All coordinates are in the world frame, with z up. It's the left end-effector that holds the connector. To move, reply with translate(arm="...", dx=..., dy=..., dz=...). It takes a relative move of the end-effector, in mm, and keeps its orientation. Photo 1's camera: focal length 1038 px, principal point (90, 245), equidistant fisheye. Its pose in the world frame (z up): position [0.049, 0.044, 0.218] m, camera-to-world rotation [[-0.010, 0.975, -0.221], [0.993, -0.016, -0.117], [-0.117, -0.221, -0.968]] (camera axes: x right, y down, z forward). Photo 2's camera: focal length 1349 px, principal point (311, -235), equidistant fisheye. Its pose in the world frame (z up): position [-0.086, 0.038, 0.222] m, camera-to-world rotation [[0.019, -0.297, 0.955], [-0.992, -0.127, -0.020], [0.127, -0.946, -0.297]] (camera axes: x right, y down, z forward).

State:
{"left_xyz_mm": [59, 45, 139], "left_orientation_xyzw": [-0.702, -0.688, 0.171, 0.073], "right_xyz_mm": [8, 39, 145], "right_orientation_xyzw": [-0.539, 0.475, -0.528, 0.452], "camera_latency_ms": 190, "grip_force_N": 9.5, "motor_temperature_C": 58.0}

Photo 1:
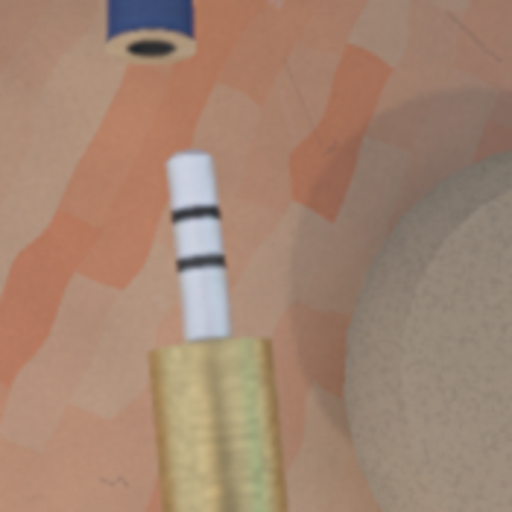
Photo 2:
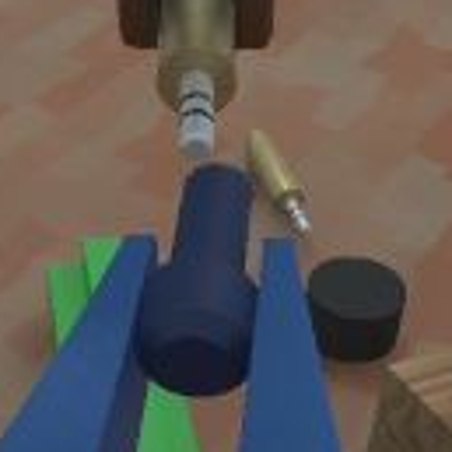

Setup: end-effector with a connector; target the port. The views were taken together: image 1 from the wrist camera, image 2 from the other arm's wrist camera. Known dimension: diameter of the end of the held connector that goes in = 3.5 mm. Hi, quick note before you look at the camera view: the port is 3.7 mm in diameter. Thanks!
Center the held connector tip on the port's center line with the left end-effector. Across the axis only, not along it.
translate(arm="left", dx=0, dy=-3, dz=1)
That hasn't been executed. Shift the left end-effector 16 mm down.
translate(arm="left", dx=0, dy=0, dz=-16)
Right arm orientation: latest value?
[-0.539, 0.475, -0.528, 0.452]
